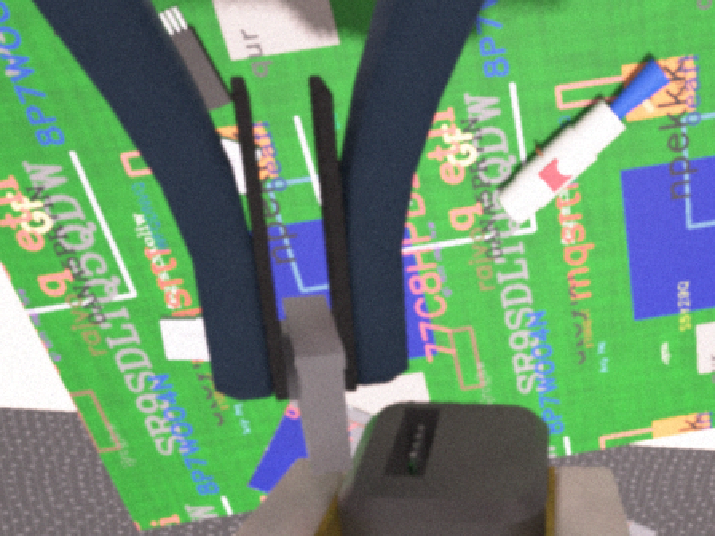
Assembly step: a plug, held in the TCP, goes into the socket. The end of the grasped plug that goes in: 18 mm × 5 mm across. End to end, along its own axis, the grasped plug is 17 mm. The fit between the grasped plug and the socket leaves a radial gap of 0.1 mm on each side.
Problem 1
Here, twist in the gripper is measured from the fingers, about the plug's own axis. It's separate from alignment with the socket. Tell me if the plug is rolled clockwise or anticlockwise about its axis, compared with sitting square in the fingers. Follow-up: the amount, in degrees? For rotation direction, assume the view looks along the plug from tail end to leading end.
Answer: 0°

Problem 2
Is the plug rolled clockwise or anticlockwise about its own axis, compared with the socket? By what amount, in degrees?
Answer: 20° anticlockwise

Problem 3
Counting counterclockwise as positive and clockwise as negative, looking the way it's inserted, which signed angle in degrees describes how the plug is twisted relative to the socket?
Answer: 20°
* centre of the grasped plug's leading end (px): (324, 439)
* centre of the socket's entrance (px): (414, 440)
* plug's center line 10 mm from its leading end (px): (316, 373)
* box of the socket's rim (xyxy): [382, 407, 441, 476]

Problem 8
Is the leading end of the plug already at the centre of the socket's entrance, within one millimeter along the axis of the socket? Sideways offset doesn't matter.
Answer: yes
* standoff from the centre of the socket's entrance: 0 mm
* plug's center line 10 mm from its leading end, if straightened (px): (316, 373)
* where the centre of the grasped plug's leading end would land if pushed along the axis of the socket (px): (324, 441)
